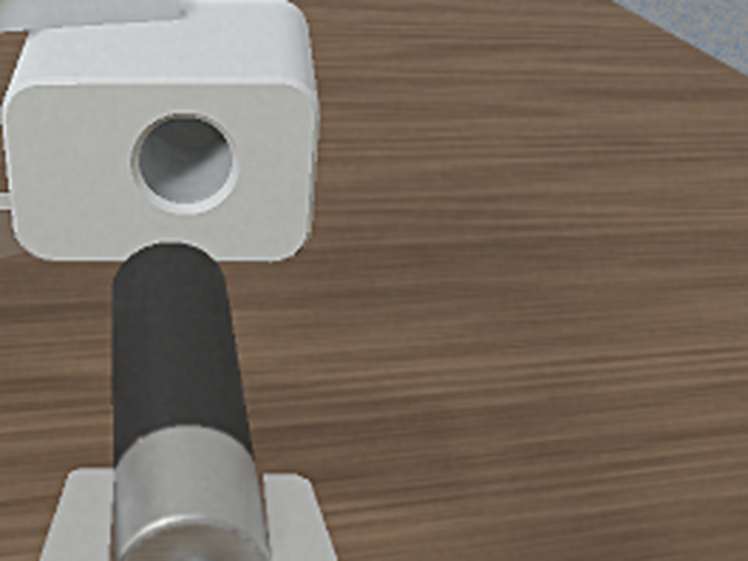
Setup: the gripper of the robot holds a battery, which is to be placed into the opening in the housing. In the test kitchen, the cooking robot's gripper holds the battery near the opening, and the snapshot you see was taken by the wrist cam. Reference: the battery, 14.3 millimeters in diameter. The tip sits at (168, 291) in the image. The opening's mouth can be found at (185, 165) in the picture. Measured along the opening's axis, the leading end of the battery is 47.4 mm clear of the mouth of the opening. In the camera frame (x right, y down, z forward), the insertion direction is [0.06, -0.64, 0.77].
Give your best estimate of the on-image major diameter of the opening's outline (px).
94 px
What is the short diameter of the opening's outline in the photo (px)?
87 px
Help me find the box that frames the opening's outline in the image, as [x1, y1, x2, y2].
[138, 120, 231, 207]
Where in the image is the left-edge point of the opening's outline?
(138, 161)
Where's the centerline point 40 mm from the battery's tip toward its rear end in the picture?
(187, 504)
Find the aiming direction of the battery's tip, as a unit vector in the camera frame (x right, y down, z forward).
[-0.02, -0.63, 0.78]
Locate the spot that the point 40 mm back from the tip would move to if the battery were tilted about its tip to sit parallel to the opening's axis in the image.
(151, 507)
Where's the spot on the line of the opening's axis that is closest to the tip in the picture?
(173, 331)
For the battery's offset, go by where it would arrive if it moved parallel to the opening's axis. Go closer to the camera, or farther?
Farther.
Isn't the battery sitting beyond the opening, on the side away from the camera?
No
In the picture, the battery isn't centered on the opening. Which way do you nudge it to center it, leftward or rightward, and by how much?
Rightward, 0.9 mm
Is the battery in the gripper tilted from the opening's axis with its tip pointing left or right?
Left
